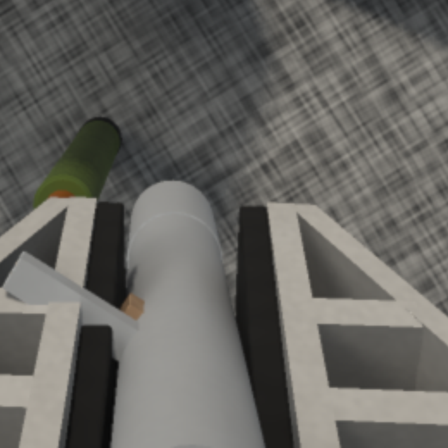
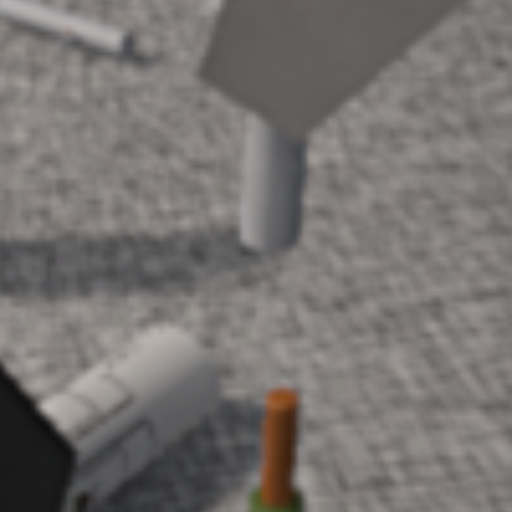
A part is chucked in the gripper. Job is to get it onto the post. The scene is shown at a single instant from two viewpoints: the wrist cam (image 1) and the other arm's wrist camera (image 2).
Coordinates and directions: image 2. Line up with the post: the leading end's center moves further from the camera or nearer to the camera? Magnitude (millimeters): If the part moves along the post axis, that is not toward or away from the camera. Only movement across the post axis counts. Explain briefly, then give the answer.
Image 2: leading end at (270, 237), post at (283, 396)
Image 1: leading end at (172, 221), post at (41, 244)
Let g be the gap along the axis, d the offset away from image 2's camera, and s the offset to the right in image 2
s ≈ -3.4 mm
In image 2 it looks 24.3 mm out along the axis: 0.78 g + 0.63 d + 0.01 s = 24.3
In image 1 it looks -9.2 mm out along the axis: 0.3 g - 0.63 d + 0.72 s = -9.2
Solving: g = 16.3 mm, d = 18.5 mm
Answer: nearer, 18.5 mm
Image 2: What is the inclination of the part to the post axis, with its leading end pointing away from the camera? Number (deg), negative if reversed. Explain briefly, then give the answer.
Leading end at (270, 237)
10 mm back along its center line: (274, 180)
If it were straight, that would be at (273, 181)
The difference has a component of 0.9 px further from the camera
At about 3.42 px/mm, that's 0.9 / 3.42 = 0.3 mm
Its back end leans asin(0.3 / 10) = 2° that way, so its leading end points nearer to the camera
Answer: -2
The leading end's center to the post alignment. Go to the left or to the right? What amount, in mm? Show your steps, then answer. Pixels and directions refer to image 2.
Leading end at (270, 237), post at (283, 396)
Gap along the axis ≈ 16.3 mm
Pushed straight on, it lands at (265, 323)
Its miss has a component of 21.8 px to the left
Scale that way ≈ 6.4 px/mm
Offset = 21.8 / 6.4 = 3.4 mm
Answer: right, 3.4 mm
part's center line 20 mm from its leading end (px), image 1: (176, 279)
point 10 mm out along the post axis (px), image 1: (29, 267)
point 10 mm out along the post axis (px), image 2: (286, 343)
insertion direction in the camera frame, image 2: [0.01, 0.77, 0.64]
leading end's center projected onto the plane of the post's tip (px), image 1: (173, 190)
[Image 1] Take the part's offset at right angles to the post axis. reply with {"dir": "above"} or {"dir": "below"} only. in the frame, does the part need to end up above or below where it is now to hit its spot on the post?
{"dir": "below"}
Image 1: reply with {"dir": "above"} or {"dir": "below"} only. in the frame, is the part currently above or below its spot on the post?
{"dir": "above"}
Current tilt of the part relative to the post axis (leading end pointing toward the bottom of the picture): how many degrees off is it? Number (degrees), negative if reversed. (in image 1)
-1
